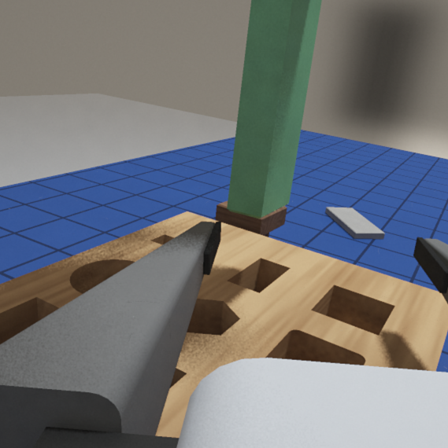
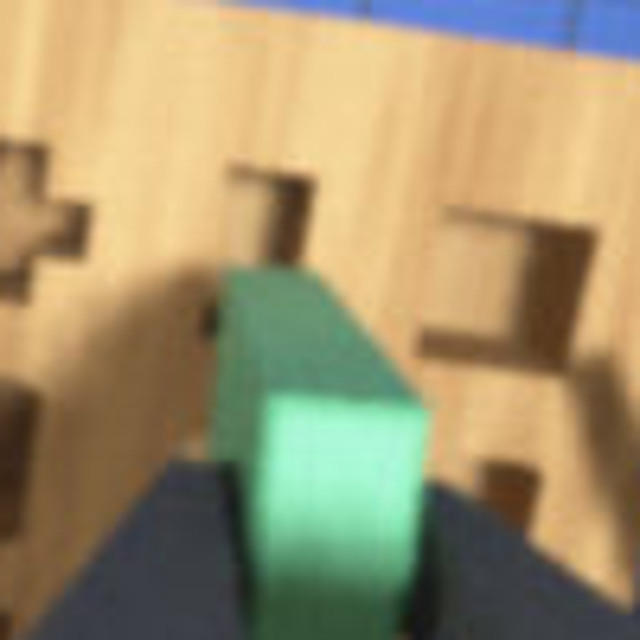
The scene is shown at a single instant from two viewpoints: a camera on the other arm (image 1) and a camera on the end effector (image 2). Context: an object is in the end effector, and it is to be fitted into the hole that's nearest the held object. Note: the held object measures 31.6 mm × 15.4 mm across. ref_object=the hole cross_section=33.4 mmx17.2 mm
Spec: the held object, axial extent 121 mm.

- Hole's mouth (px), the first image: (260, 274)
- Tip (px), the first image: (259, 208)
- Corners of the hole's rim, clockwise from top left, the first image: (226, 280), (260, 257), (290, 268), (259, 293)
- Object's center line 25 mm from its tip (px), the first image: (267, 150)
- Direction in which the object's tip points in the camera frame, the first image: [-0.13, 0.94, 0.32]
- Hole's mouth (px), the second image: (258, 258)
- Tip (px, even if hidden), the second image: (262, 359)
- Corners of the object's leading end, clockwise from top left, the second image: (231, 270), (310, 276), (292, 446), (216, 440)
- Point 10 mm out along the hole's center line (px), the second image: (261, 267)
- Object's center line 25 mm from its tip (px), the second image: (271, 386)
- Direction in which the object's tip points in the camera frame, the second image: [0.05, -0.25, 0.97]
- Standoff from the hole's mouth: 37 mm
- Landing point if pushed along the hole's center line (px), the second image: (249, 316)
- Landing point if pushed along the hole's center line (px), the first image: (249, 282)
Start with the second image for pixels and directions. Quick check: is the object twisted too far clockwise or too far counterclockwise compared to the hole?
counterclockwise
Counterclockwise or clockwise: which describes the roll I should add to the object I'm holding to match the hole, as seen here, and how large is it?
Clockwise, 4°.
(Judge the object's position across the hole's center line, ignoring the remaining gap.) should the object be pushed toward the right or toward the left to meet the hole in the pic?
toward the right
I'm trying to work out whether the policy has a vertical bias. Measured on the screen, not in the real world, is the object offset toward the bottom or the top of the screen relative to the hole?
Bottom
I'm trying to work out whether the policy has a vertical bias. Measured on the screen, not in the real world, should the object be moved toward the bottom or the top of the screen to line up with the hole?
Top
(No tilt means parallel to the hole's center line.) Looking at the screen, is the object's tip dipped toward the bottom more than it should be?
Yes
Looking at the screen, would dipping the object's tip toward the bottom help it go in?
No
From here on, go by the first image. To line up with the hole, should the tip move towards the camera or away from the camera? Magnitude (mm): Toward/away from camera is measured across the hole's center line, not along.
10 mm away
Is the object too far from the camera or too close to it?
Too close to the camera, by 10 mm.
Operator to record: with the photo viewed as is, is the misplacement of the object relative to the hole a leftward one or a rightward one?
Leftward
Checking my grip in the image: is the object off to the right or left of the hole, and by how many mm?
Left, 4 mm
